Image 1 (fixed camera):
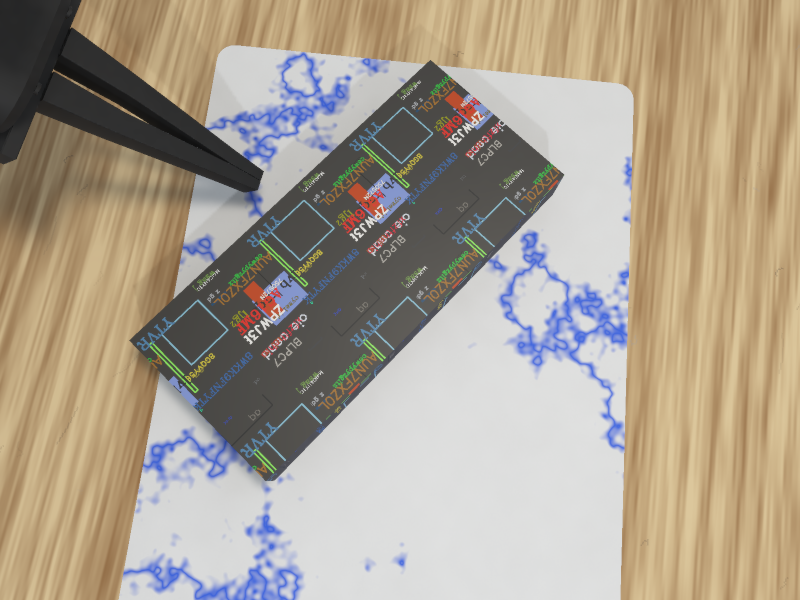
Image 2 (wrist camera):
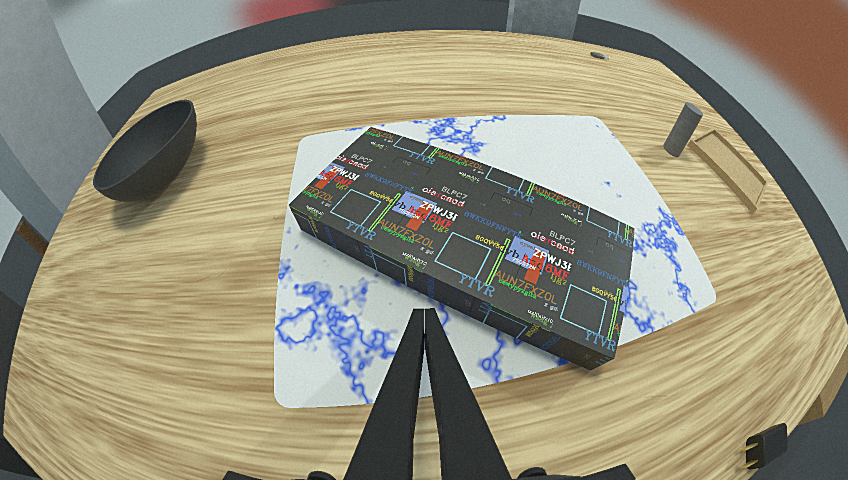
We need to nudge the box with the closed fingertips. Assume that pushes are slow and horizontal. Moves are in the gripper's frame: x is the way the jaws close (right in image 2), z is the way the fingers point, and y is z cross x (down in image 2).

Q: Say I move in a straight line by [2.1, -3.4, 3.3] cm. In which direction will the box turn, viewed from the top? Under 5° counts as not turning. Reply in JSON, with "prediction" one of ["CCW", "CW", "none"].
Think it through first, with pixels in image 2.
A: The push goes from [424, 320] to [459, 239].
In image 2, it goes mostly up.
The center of mass is at [467, 227]. Projected to the push's height, it's at [467, 222].
The push's line passes through the center of mass.
Pushing up, through the center of mass, slides it with almost no turn.
Answer: {"prediction": "none"}

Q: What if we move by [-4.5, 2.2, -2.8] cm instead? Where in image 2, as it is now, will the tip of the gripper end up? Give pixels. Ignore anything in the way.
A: [324, 386]
